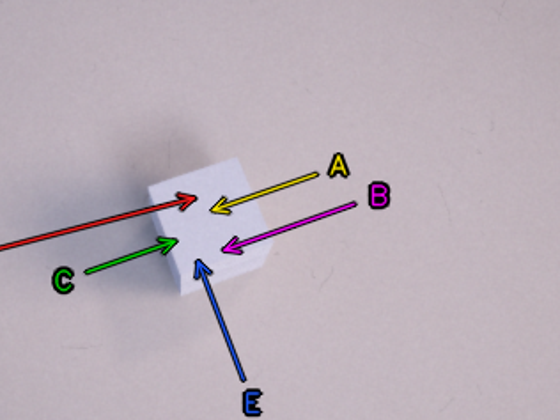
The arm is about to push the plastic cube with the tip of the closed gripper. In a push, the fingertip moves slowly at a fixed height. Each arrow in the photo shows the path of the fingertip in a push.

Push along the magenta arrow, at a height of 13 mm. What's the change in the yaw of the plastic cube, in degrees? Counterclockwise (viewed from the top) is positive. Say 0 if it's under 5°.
-49
